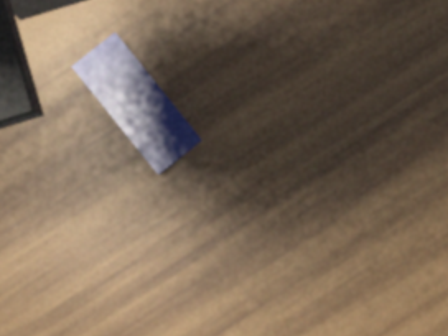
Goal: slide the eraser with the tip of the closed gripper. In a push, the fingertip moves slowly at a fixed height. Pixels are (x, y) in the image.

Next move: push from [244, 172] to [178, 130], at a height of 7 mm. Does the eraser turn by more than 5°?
No.

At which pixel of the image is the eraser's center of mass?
[137, 104]

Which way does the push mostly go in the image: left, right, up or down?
left
